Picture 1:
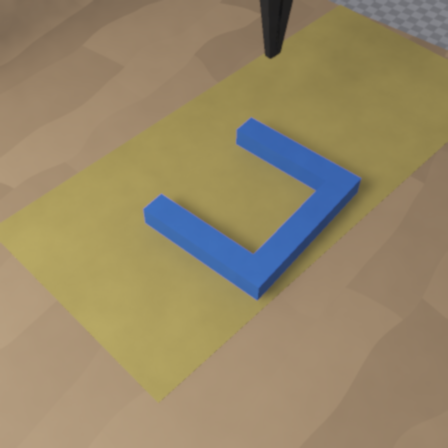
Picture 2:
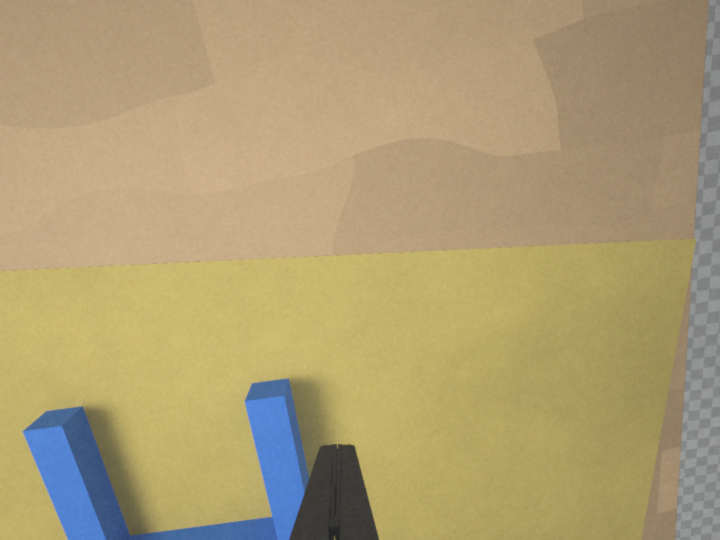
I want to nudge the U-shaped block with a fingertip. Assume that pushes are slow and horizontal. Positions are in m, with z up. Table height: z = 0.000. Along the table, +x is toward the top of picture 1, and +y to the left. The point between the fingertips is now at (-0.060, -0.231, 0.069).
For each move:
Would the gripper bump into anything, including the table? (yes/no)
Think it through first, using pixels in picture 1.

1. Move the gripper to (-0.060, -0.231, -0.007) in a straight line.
Path of the gripper's tip: (272, 55) to (267, 119)
Height above the table: 0.069 m to -0.007 m
After 0.069 m, a finger hits the table at (266, 112).
Answer: yes
